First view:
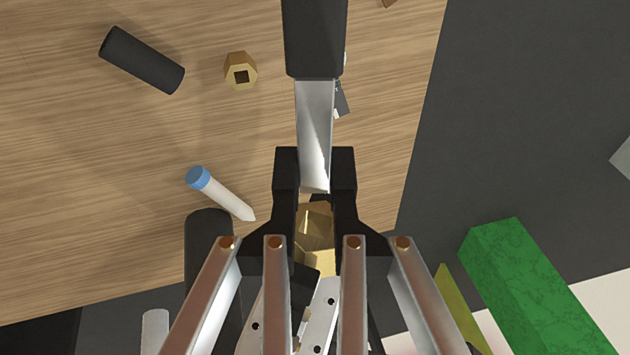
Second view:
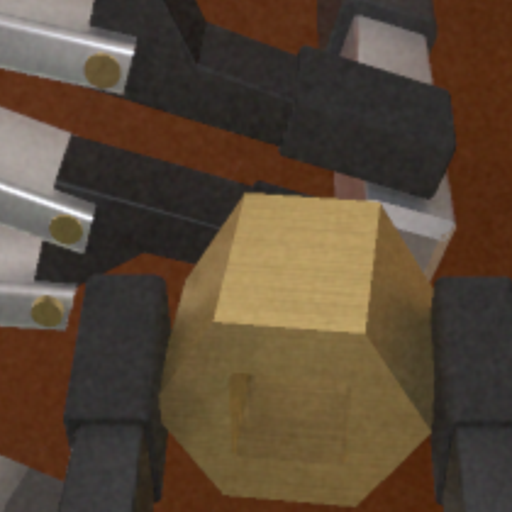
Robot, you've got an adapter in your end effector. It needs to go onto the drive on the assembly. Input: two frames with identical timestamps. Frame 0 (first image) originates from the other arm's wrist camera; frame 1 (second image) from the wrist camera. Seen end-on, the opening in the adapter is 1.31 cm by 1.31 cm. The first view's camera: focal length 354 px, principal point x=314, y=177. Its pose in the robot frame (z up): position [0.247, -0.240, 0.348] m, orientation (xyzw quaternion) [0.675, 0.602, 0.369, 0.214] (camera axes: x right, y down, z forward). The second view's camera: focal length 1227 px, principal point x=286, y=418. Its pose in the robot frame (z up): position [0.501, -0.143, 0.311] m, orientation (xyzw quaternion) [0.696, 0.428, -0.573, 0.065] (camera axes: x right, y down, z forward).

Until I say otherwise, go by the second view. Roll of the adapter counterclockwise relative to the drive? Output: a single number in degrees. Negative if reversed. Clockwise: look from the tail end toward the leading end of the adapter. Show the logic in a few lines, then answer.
Across its leading end, its midline runs from x=194, y=278 to x=431, y=296
Matched to the drive, that would run from x=197, y=250 to x=422, y=323
So it's rolled about 18° counterclockwise
Answer: 18
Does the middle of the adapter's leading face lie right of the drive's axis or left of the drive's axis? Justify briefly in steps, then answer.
Leading end at x=311, y=287, drive at x=396, y=257
Gap along the axis ≈ 12.9 mm
Pushed straight on, it lands at x=311, y=228
Its miss has a component of 83.6 px left
Scale that way ≈ 7.62 px/mm
Offset = 83.6 / 7.62 = 11.0 mm
Answer: left
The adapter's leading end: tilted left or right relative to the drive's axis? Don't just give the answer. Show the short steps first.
Leading end at x=311, y=287
20 mm back along its center line: x=292, y=401
If it were straight, that would be at x=312, y=395
The difference has a component of 20.4 px left
At about 9.02 px/mm, that's 20.4 / 9.02 = 2.3 mm
Its tail end leans asin(2.3 / 20) = 7° that way, so its leading end points right
Answer: right
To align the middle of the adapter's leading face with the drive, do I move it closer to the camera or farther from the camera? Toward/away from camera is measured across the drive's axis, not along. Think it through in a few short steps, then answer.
The second view: leading end at x=311, y=287, drive at x=396, y=257
The first view: leading end at x=316, y=224, drive at x=314, y=184
Let g be the gap along the axis, d the offset away from the second view's camera, and s the offset to the right in the second view
s ≈ -11.0 mm
In the second view it looks 2.5 mm out along the axis: 0.58 g + 0.82 d + 0.05 s = 2.5
In the first view it looks 17.6 mm out along the axis: 0.63 g - 0.29 d - 0.72 s = 17.6
Solving: g = 12.9 mm, d = -5.4 mm
Answer: farther
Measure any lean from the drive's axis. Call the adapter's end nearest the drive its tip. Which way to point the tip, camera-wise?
Away from the camera.
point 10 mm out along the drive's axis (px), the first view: x=314, y=198
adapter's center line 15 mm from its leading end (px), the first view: x=313, y=244
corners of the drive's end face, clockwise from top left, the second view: x=373, y=215, x=448, y=236, x=418, y=297, x=346, y=278
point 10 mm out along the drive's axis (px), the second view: x=400, y=303
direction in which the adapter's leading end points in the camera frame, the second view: [0.12, -0.71, 0.70]
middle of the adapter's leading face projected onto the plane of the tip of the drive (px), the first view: x=316, y=207
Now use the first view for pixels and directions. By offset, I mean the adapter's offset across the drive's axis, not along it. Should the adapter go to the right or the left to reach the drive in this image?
The left
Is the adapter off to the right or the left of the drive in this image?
The right
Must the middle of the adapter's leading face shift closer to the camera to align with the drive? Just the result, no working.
no
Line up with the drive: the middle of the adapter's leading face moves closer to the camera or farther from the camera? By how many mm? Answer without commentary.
12.2 mm farther
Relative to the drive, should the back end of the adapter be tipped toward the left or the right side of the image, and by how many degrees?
Toward the right side, 5 degrees
